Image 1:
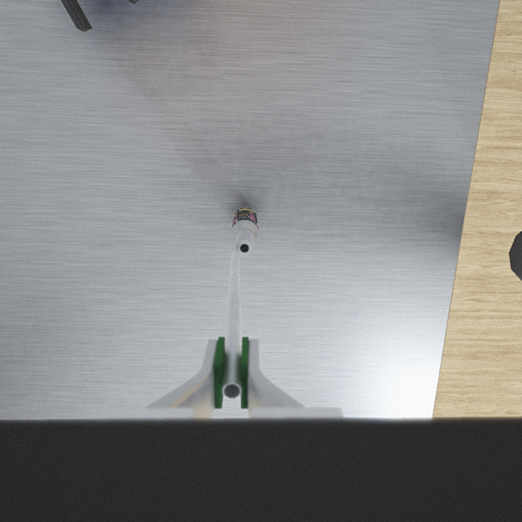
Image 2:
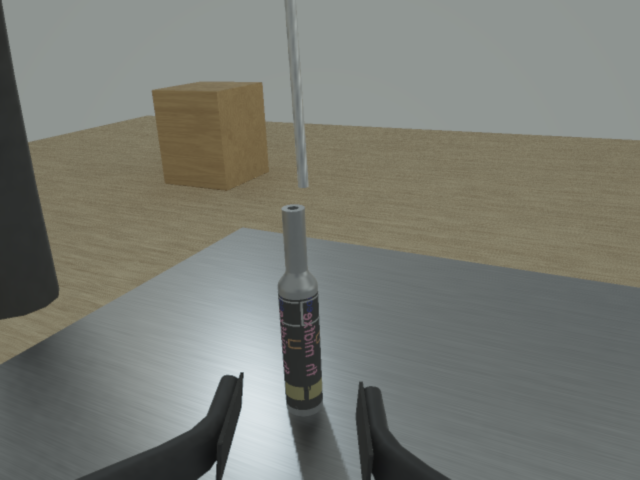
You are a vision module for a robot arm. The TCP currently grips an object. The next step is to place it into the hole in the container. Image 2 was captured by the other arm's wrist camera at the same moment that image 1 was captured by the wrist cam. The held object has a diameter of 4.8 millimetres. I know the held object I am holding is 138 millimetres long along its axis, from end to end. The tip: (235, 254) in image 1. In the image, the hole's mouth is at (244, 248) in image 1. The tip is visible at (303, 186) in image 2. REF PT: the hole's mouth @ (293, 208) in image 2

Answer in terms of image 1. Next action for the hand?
Shift the object 5.3 mm to the right and 1.4 mm toward the top of the picture. Then push it straight in.
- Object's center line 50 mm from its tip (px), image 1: (234, 281)
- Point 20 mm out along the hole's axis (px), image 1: (244, 256)
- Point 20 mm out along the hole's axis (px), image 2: (290, 165)
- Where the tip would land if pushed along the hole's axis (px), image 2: (304, 208)
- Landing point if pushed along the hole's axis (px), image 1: (235, 250)
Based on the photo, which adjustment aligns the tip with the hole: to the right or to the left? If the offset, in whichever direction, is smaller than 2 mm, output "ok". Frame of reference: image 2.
Left
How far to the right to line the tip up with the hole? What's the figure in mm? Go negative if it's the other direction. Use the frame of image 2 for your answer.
-5.3
